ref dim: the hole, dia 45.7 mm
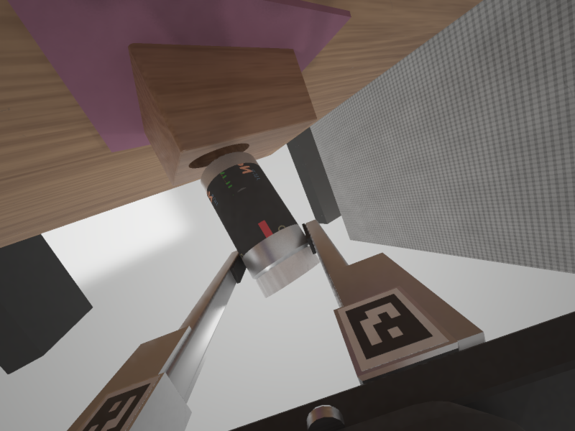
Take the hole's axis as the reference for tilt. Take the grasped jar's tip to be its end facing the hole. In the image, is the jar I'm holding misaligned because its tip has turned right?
No

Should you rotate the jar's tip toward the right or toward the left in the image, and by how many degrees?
Toward the right, 5°

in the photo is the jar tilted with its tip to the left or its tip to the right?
left

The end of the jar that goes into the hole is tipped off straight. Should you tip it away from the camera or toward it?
toward
